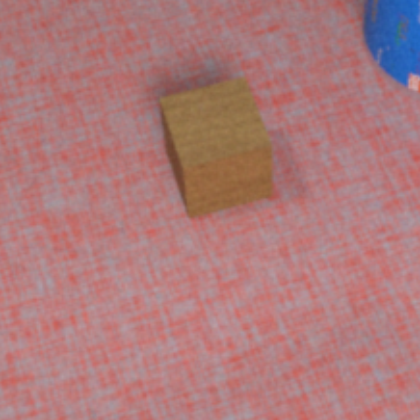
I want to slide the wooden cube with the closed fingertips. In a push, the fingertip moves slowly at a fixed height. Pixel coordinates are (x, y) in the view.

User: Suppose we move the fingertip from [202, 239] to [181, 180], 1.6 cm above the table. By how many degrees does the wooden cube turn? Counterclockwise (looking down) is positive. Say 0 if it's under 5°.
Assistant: -16
